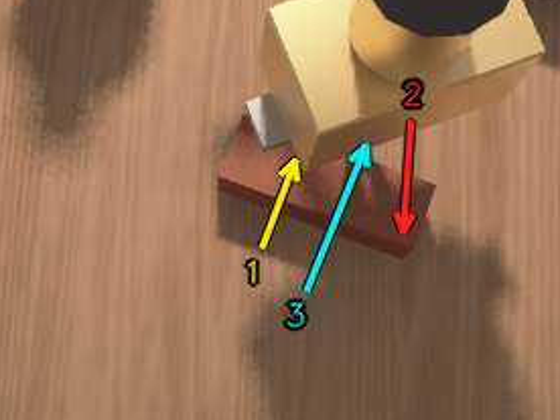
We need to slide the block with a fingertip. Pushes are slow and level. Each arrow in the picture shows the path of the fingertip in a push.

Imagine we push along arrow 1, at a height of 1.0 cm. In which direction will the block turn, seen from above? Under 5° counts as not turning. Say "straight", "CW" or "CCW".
CW
